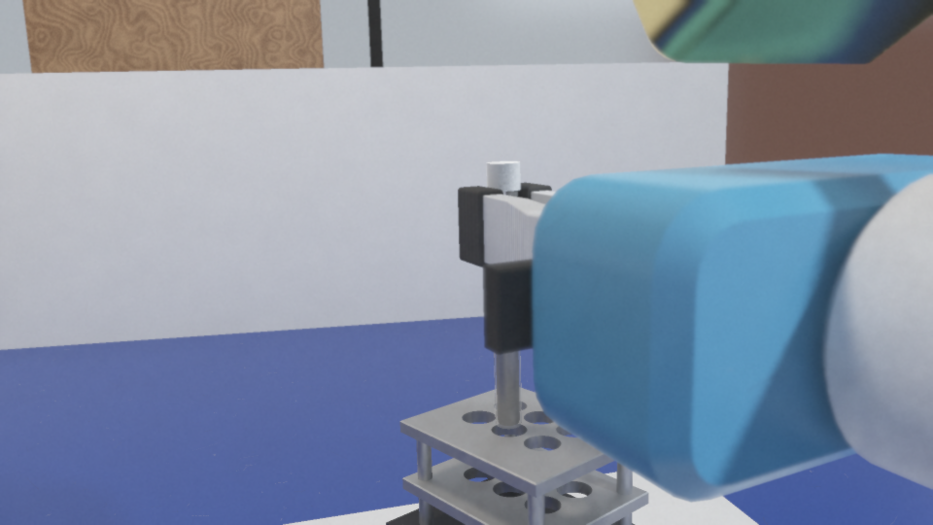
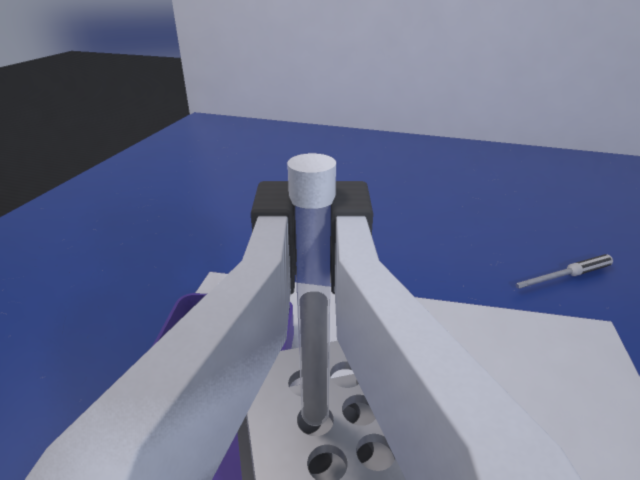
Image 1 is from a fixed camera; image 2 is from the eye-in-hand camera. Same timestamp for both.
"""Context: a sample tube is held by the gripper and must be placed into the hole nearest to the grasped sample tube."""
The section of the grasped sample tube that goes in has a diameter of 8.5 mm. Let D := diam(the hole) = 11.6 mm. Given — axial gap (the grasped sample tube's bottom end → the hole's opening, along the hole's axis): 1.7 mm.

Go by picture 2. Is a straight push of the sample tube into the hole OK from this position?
Yes. It's lined up and straight, so guide it straight in.
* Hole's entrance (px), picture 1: [509, 429]
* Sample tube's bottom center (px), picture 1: [508, 424]
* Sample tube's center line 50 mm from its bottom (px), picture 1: [505, 272]
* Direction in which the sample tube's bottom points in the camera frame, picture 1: [0.03, 0.98, 0.19]
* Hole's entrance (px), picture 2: [315, 419]
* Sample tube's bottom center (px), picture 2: [315, 415]
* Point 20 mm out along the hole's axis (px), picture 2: [314, 376]
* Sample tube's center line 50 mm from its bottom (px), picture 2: [313, 289]
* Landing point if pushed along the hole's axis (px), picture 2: [315, 418]
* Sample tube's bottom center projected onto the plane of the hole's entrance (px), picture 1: [508, 429]
